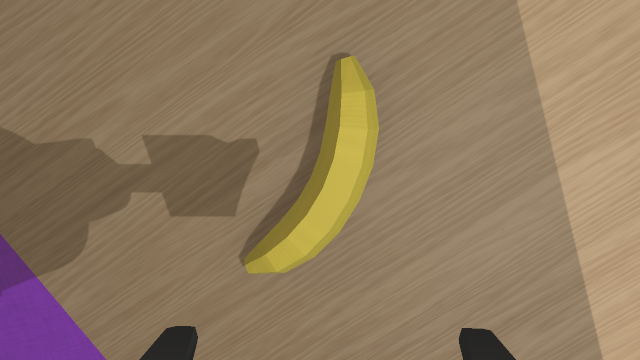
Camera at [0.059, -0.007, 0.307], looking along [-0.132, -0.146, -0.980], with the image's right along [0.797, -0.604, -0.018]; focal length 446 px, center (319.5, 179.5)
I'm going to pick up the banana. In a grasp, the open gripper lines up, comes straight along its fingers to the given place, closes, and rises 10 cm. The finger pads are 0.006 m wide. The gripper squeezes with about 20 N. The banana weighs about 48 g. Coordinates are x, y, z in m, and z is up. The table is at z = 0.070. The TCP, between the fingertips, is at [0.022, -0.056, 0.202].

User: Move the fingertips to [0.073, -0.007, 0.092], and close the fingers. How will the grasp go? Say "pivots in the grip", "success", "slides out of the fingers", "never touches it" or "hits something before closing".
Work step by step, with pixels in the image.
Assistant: Open fingertips: [278, 72] and [424, 72]
Their height above the table: 0.022 m
Way in: clear.
Between the pads: nothing. They close 0.006 m to the side of it.
Answer: never touches it

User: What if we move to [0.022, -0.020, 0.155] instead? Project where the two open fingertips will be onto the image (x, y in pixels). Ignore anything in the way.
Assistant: [170, 185] and [363, 186]

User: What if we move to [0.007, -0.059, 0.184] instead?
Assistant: [181, 335] and [404, 337]
